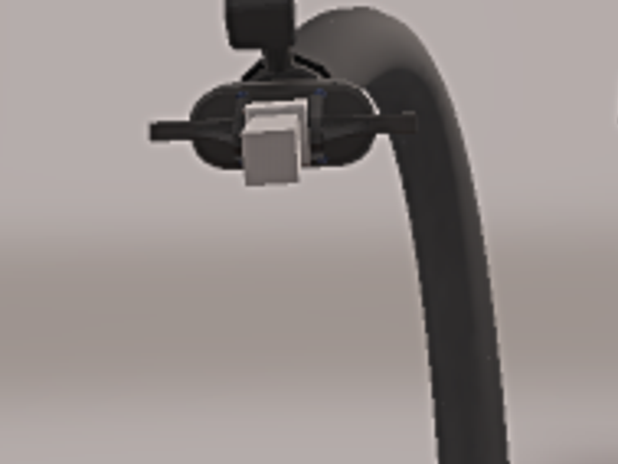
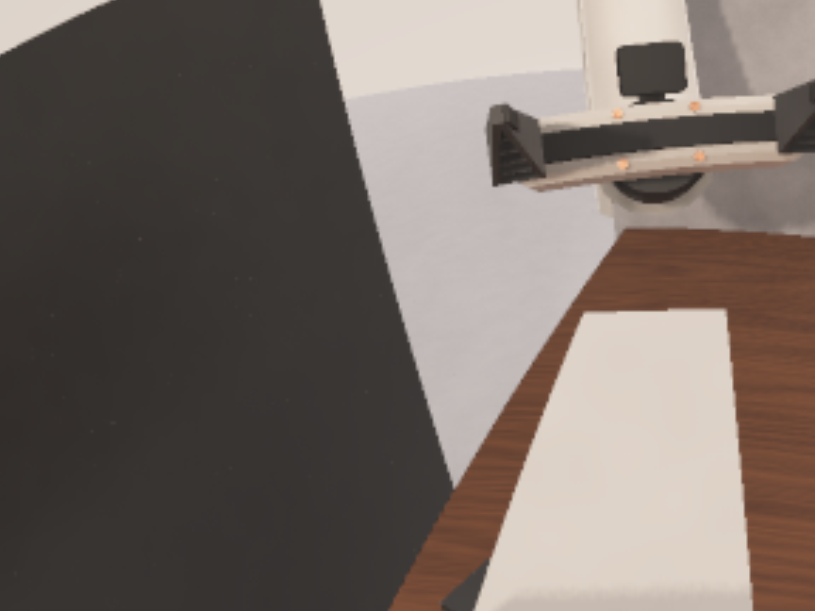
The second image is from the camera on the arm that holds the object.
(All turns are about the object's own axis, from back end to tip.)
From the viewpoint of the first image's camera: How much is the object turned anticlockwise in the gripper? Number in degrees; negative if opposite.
+2
